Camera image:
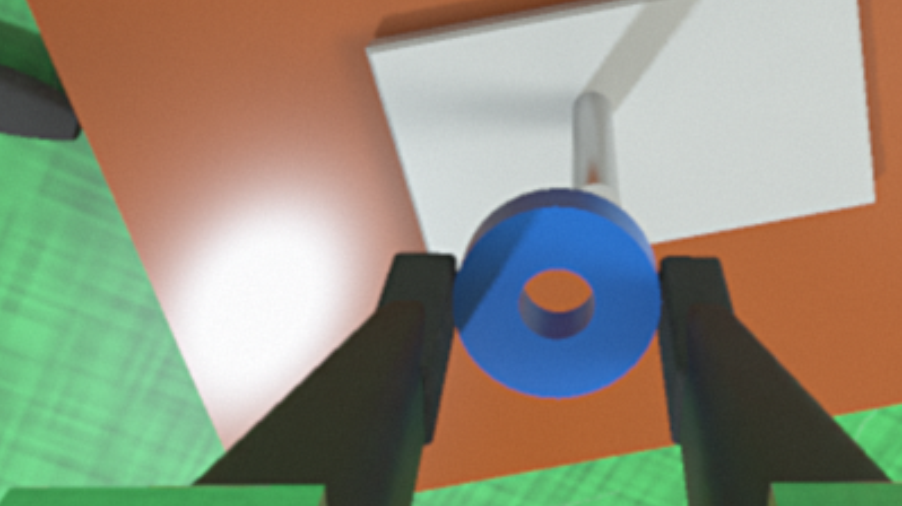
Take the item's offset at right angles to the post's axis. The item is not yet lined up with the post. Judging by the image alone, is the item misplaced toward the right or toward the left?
Toward the left
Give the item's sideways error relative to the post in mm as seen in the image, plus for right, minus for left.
-4.3 mm
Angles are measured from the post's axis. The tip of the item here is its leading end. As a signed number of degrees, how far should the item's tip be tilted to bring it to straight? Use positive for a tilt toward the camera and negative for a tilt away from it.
+8.5°
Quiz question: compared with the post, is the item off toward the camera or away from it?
Toward it
